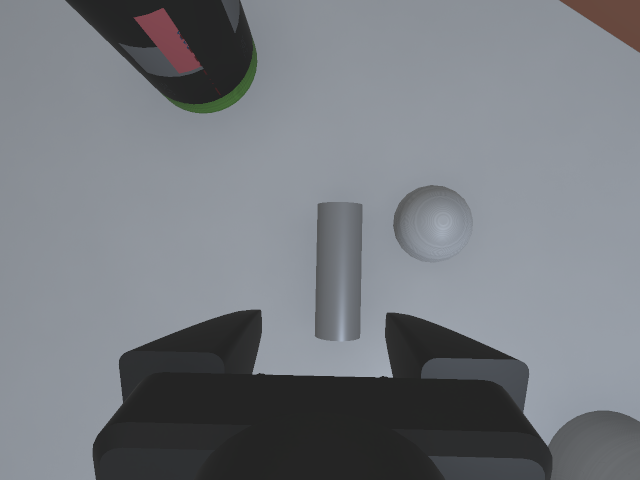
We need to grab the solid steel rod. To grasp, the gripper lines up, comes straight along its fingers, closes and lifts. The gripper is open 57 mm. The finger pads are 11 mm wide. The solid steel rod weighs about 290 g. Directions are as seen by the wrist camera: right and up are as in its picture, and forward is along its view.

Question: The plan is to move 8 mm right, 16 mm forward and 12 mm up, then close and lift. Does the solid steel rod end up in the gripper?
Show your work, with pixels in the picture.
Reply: Open fingertips: (281, 291) and (395, 293)
Their height above the table: 35 mm
Way in: clear.
Between the pads: nothing. They close 8 mm short of it.
Answer: No

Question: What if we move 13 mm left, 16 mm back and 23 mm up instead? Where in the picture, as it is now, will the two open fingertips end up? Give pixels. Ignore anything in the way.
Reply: (225, 275) and (361, 278)

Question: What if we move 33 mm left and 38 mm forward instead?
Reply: (212, 307) and (314, 309)

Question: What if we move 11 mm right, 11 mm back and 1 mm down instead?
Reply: (282, 329) and (414, 332)
